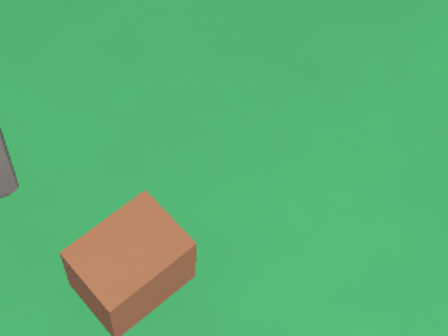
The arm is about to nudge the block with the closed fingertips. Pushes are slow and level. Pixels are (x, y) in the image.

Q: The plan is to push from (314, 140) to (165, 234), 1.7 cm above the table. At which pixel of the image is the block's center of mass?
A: (130, 264)

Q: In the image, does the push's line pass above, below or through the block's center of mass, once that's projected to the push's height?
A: Through it

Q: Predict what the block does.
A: It slides along with almost no turn.
